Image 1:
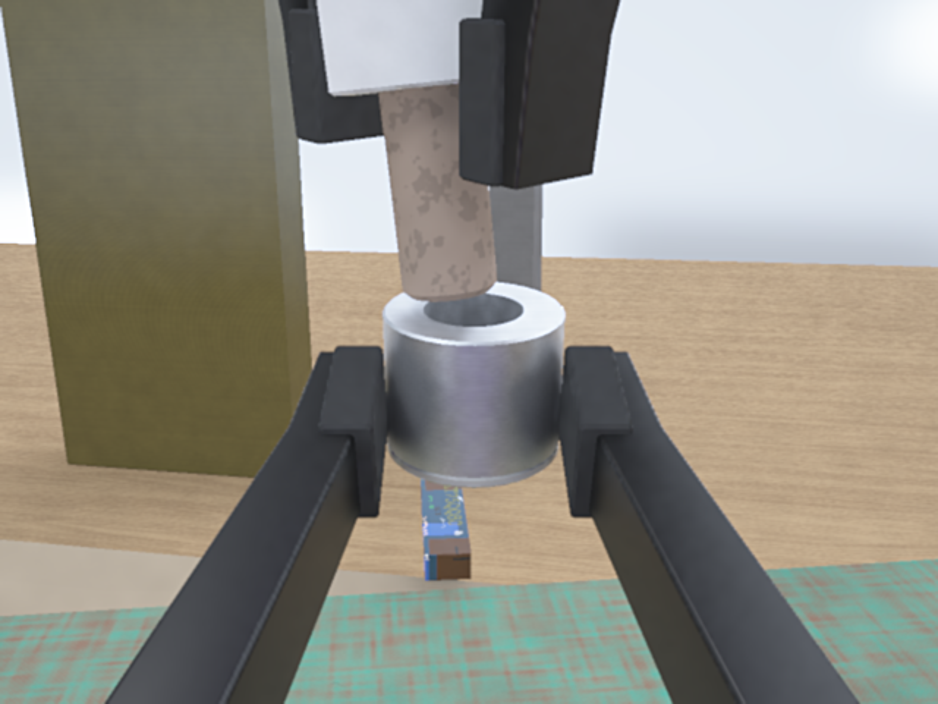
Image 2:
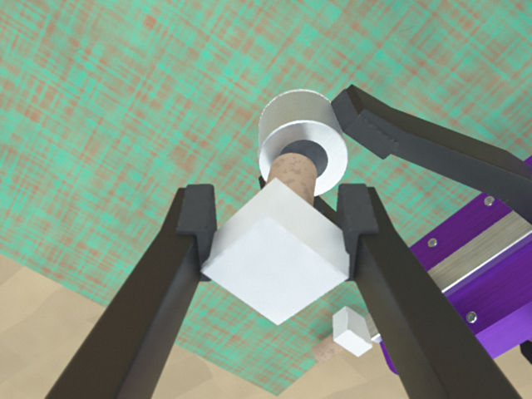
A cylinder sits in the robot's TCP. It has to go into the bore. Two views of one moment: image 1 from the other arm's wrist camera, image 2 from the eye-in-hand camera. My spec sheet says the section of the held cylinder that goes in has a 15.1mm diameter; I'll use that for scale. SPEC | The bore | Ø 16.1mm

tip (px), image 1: [450, 292]
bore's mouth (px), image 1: [473, 309]
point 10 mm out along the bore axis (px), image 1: [474, 248]
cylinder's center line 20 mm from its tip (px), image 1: [437, 164]
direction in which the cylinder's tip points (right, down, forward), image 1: [0.10, 0.95, 0.28]
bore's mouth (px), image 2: [303, 161]
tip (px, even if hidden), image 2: [293, 171]
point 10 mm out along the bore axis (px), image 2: [305, 178]
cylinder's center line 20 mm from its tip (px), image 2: [285, 208]
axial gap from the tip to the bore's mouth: 2.5 mm
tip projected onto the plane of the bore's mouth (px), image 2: [293, 167]
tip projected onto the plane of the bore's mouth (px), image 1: [450, 306]
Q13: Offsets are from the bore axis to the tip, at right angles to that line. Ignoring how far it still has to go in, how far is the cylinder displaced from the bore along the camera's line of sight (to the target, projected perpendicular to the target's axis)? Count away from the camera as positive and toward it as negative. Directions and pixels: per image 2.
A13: +1.8 mm
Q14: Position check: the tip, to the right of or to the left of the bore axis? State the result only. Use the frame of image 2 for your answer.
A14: left
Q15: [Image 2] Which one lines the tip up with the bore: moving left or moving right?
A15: right
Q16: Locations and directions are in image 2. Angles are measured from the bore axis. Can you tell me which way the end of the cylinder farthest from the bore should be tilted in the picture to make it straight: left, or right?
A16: Right
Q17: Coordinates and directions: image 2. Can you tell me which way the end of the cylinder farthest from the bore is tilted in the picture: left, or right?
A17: Left
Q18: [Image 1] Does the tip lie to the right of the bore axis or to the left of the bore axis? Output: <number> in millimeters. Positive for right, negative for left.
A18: -3.7
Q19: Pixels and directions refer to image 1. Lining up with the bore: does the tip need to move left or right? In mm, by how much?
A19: 3.7 mm right
